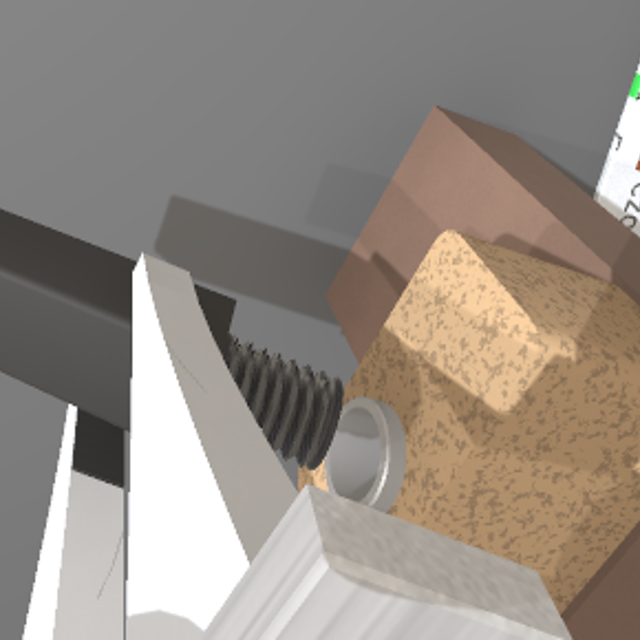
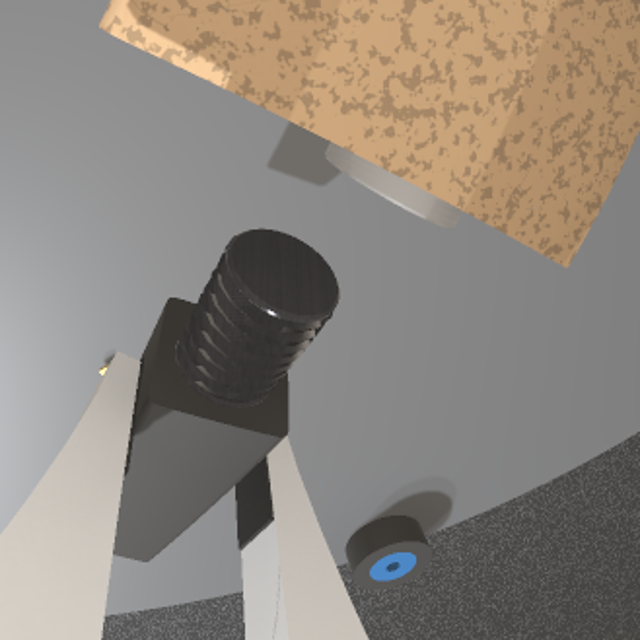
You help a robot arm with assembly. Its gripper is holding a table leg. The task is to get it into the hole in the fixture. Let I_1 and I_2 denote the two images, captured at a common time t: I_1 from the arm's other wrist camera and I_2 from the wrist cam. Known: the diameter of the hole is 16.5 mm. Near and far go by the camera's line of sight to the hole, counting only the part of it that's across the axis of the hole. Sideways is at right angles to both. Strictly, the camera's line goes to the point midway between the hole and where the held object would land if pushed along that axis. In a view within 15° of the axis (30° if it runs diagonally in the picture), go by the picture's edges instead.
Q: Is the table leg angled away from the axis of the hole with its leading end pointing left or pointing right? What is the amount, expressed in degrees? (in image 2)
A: right, 3°
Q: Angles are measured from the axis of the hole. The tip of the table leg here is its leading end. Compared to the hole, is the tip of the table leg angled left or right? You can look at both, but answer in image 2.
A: Right.
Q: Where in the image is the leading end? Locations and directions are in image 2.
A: [286, 269]
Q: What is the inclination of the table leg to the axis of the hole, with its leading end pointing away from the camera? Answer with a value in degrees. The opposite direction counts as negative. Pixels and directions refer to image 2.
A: -20
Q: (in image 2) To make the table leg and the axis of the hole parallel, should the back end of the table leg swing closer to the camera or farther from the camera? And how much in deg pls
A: closer, 20°
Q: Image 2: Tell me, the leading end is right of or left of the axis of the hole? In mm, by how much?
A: left, 6.6 mm
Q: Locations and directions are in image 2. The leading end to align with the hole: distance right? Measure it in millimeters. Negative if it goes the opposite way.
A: 6.6
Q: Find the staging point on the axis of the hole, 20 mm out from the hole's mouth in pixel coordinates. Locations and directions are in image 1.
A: [254, 427]
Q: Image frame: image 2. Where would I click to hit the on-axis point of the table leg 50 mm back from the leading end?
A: [164, 453]
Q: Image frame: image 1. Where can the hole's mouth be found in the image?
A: [353, 454]
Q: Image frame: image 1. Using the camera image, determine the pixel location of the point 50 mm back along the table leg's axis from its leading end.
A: [51, 307]
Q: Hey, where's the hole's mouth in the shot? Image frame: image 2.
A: [389, 191]
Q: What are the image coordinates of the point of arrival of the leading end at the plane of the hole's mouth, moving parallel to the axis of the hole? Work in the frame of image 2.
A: [339, 174]
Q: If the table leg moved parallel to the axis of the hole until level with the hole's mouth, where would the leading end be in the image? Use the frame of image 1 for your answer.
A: [397, 444]
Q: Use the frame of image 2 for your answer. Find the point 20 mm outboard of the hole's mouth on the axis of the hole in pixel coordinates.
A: [318, 312]
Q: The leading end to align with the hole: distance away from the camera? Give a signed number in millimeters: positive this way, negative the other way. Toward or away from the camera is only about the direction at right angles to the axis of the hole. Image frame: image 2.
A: 11.3
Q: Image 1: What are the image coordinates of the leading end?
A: [327, 425]
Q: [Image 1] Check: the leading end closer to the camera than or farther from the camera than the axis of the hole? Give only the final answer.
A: closer
